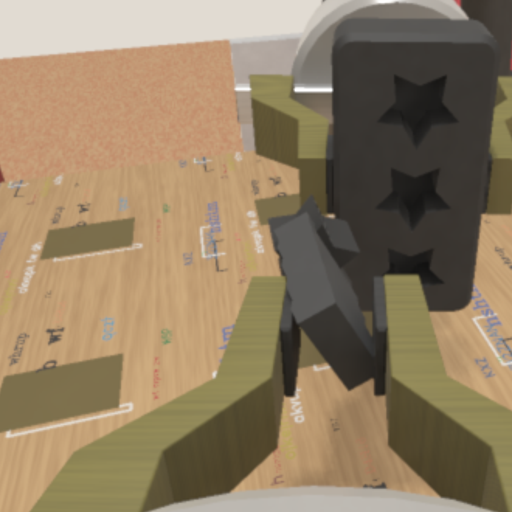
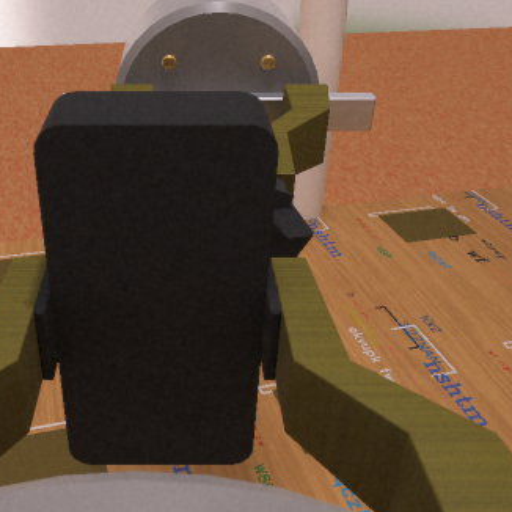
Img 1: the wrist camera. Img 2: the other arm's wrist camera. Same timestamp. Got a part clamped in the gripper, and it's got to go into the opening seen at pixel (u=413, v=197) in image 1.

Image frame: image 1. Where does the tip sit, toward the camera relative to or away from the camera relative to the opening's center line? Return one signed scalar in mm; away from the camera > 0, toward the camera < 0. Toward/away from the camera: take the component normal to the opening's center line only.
2.1

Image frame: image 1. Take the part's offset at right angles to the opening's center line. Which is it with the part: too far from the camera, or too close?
Too far from the camera, 2.1 mm.

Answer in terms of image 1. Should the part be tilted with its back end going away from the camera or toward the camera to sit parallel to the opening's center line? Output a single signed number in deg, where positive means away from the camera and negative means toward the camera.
0.4

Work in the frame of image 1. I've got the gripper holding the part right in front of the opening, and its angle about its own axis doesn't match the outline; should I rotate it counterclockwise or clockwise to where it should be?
Rotate it 26.5° clockwise.
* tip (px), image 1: (305, 230)
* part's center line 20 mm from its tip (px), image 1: (320, 277)
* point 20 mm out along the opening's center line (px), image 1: (421, 240)
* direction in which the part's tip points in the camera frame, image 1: [-0.25, -0.46, 0.85]
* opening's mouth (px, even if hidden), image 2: (156, 275)
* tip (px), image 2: (276, 256)
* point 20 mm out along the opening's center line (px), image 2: (158, 223)
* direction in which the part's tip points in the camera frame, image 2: [0.22, 0.48, -0.85]
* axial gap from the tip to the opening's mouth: 10.9 mm
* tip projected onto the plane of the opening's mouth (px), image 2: (283, 286)
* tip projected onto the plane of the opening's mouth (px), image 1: (308, 207)

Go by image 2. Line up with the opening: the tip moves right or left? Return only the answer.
left

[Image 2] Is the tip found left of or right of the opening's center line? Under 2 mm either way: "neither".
right

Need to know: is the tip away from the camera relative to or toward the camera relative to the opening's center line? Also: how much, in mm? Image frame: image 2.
5.9 mm away
